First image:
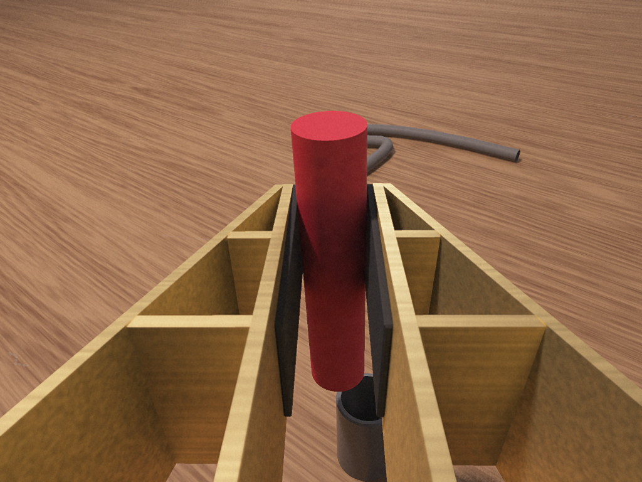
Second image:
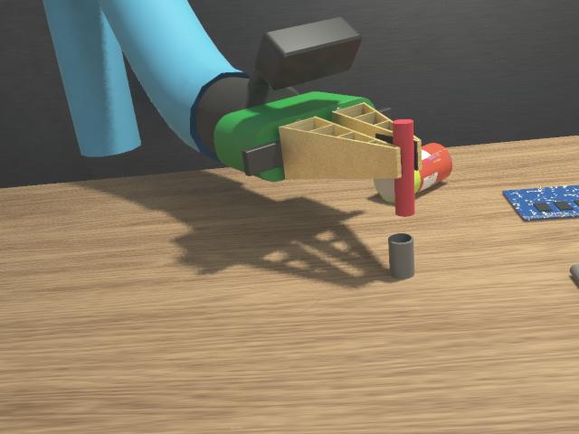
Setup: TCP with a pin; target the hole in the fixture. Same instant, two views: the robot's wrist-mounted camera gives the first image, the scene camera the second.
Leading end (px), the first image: (337, 369)
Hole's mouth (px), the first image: (367, 397)
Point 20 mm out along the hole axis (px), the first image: (369, 338)
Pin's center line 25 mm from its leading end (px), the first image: (334, 280)
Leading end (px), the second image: (405, 213)
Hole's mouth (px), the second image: (400, 238)
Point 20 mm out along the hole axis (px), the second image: (399, 206)
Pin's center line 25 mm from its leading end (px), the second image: (404, 172)
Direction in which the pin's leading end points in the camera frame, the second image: [0.10, 0.92, 0.37]
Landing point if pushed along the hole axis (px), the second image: (405, 233)
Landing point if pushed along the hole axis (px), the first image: (338, 407)
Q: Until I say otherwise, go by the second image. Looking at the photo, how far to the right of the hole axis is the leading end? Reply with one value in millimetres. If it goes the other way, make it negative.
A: +3.0
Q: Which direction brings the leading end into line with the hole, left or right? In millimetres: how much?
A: 3.0 mm left
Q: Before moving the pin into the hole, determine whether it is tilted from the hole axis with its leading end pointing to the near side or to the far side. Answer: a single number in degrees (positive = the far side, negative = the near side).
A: -0.5
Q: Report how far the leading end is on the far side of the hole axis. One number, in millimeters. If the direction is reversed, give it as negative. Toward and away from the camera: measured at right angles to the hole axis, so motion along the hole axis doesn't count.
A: +6.7
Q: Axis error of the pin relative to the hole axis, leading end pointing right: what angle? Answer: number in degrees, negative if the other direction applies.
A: -0.6
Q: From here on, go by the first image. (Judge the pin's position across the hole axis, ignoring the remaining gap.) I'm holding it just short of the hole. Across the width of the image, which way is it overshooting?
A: To the left.
